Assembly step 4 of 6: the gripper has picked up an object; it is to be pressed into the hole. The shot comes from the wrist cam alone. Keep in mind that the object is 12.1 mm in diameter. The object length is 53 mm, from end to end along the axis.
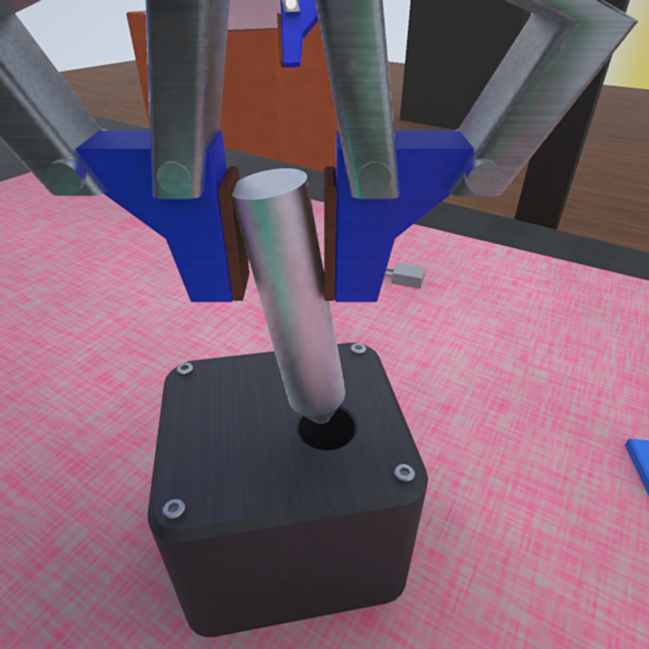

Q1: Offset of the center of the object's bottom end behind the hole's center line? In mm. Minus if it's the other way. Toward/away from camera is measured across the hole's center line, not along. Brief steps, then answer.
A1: Tip at [322, 417], hole at [326, 425]
Gap along the axis ≈ 3.7 mm
Pushed straight in, it lands at [322, 429]
Its miss has a component of 3.5 px toward the viewer
Scale that way ≈ 3.47 px/mm
Offset = 3.5 / 3.47 = 1.0 mm
Answer: -1.0
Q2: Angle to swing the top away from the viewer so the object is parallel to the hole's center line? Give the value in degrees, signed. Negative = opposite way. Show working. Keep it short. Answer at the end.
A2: If it were straight, the object would be seen about 42° from end-on
It's seen about 43° from end-on
Its top leans 43 - 42 = 1° away from the viewer, so its tip points toward the viewer
Answer: -1
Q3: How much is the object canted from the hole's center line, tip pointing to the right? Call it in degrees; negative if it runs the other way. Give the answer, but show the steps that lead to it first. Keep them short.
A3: Tip at [322, 417]
50 mm back along its center line: [272, 201]
If it were straight, that would be at [321, 198]
The difference has a component of 49.3 px to the left
At about 6.41 px/mm, that's 49.3 / 6.41 = 7.7 mm
Its top leans asin(7.7 / 50) = 9° that way, so its tip points to the right
Answer: 9
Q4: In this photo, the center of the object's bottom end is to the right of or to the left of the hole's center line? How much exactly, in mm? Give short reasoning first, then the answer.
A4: Tip at [322, 417], hole at [326, 425]
Gap along the axis ≈ 3.7 mm
Pushed straight in, it lands at [322, 429]
Its miss has a component of 4.6 px to the left
Scale that way ≈ 4.48 px/mm
Offset = 4.6 / 4.48 = 1.0 mm
Answer: Left, 1.0 mm
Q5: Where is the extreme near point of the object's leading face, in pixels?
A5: [322, 423]
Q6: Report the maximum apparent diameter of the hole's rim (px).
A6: 57 px
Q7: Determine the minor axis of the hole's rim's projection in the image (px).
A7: 44 px
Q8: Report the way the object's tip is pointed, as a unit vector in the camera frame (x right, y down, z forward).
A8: [0.15, 0.79, 0.59]
